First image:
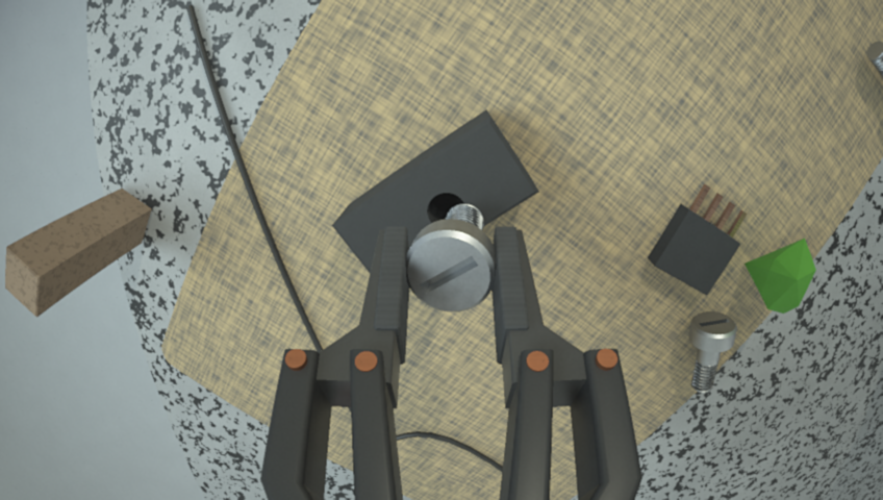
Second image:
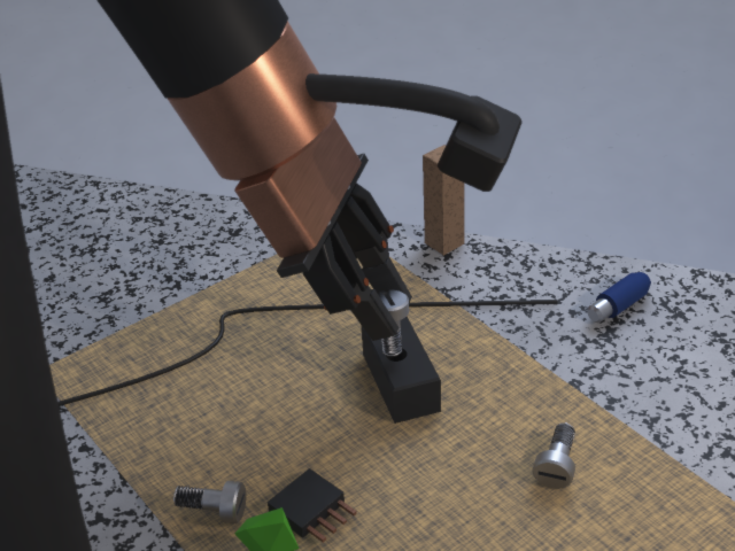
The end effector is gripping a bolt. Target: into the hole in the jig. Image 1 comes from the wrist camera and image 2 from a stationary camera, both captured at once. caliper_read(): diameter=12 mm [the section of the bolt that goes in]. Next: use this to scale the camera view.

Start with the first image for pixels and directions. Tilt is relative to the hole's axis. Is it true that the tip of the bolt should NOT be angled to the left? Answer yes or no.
no
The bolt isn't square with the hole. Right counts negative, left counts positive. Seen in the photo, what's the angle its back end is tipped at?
6°
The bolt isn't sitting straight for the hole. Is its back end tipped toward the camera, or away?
Away
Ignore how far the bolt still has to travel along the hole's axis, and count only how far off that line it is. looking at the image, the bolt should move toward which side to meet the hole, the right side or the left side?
the left side
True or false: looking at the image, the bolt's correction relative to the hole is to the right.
False
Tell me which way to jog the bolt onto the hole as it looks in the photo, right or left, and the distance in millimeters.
Left, 6 millimeters
